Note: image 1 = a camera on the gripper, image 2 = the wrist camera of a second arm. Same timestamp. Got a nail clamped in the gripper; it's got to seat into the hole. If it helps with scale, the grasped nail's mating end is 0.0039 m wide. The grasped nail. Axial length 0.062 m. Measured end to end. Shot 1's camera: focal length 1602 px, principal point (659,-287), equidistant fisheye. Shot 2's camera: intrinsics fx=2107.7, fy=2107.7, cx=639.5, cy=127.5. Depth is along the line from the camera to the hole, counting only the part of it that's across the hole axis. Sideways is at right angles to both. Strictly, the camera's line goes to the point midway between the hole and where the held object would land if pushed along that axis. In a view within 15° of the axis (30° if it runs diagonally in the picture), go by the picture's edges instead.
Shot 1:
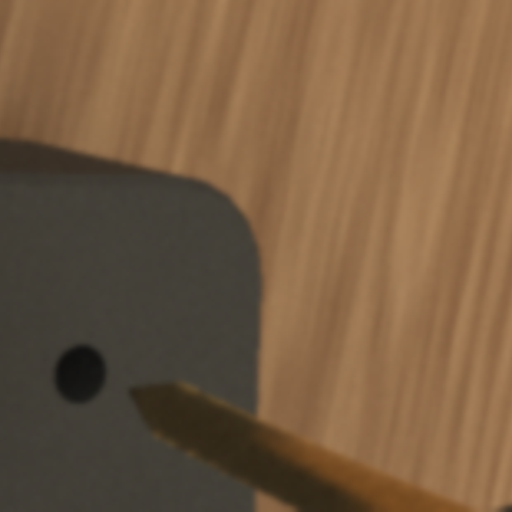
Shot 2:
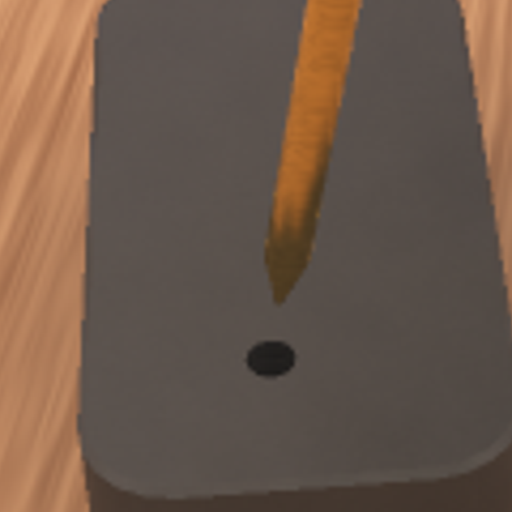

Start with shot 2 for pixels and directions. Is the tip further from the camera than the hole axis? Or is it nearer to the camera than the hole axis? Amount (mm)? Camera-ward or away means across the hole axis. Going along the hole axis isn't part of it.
Nearer, 0.7 mm
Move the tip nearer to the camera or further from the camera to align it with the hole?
Further
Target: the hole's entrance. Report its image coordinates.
(271,358)
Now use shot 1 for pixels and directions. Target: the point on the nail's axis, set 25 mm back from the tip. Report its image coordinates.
(336,490)
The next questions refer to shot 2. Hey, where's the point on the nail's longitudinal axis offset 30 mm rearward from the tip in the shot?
(327,36)
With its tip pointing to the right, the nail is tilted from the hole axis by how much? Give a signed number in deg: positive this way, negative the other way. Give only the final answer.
-9
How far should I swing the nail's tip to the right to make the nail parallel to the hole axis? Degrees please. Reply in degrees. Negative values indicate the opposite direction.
9
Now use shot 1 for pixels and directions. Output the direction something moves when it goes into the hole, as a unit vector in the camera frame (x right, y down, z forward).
[-0.79, 0.09, 0.61]
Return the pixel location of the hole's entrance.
(80,374)
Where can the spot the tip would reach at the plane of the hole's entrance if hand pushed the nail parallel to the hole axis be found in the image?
(70,365)
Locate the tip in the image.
(132,391)
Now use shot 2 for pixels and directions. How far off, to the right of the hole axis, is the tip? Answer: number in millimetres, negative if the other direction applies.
0.9
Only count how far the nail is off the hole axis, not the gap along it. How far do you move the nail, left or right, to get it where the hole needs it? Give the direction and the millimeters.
0.9 mm left
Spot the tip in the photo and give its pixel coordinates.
(278,303)
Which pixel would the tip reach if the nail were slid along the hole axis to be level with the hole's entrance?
(281,364)
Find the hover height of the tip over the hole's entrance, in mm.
7.7 mm
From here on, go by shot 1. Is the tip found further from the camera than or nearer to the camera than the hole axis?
Nearer
